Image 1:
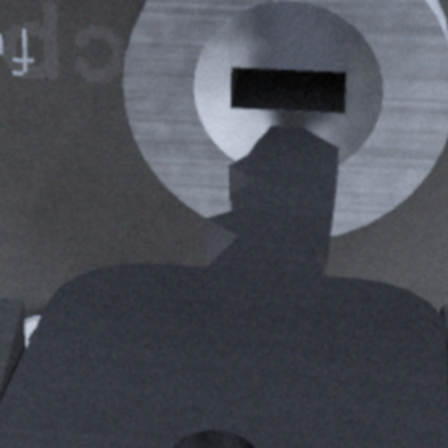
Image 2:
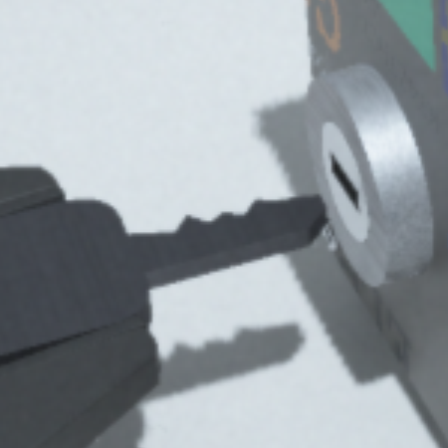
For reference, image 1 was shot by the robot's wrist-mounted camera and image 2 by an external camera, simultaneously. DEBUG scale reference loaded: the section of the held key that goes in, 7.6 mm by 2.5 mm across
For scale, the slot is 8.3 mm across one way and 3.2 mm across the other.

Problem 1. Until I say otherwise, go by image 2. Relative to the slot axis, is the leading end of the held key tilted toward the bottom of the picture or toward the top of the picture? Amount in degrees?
2° down

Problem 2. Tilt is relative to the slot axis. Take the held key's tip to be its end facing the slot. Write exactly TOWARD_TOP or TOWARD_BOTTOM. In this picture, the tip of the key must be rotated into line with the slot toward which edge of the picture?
TOWARD_TOP

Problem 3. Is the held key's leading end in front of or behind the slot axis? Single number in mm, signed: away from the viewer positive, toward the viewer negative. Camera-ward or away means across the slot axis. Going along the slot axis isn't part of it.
1.8

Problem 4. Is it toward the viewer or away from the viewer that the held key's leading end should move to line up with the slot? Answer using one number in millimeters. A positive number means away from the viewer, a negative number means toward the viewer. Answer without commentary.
-1.8

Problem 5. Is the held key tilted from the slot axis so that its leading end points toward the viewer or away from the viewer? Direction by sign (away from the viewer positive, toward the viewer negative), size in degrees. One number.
-1
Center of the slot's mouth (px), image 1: (288, 90)
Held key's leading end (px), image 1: (286, 143)
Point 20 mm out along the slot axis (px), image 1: (272, 222)
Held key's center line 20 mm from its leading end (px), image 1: (256, 286)
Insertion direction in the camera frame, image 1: [0.07, -0.26, 0.96]
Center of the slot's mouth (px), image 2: (345, 181)
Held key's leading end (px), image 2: (324, 209)
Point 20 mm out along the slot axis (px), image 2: (171, 234)
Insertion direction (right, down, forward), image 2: [0.92, -0.24, 0.32]
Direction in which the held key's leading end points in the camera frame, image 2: [0.93, -0.21, 0.29]
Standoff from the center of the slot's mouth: 2.7 mm
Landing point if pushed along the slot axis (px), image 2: (346, 202)
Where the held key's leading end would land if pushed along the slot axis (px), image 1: (288, 127)

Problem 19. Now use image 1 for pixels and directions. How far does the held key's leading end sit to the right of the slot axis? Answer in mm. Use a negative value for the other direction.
0.3

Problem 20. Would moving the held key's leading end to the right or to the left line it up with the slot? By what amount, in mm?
0.3 mm left
